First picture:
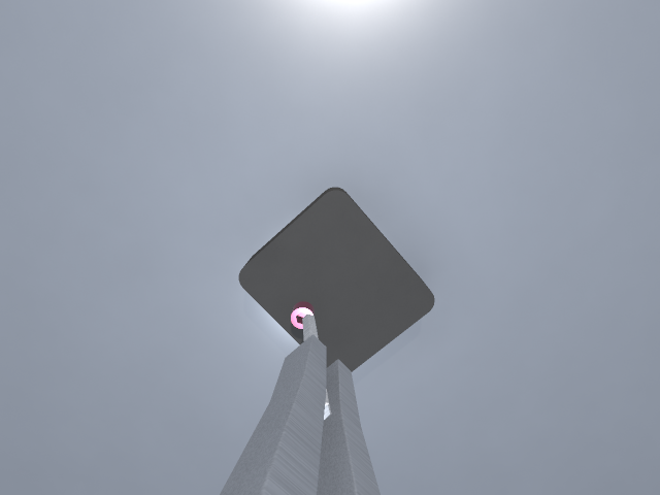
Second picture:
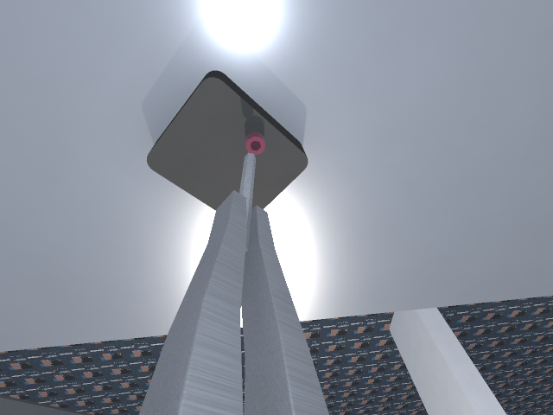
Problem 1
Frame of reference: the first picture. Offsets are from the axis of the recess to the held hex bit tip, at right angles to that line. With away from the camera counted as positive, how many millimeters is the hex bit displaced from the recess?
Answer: -3.8 mm
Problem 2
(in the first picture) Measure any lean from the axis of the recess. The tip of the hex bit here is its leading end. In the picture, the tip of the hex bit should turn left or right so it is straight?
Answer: right
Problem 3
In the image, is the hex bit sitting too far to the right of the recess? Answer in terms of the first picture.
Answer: Yes
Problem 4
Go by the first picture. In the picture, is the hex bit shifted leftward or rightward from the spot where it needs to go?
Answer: It's shifted rightward.
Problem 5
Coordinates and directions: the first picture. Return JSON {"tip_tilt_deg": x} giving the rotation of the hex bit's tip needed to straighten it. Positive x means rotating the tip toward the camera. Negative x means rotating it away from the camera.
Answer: {"tip_tilt_deg": 5.8}
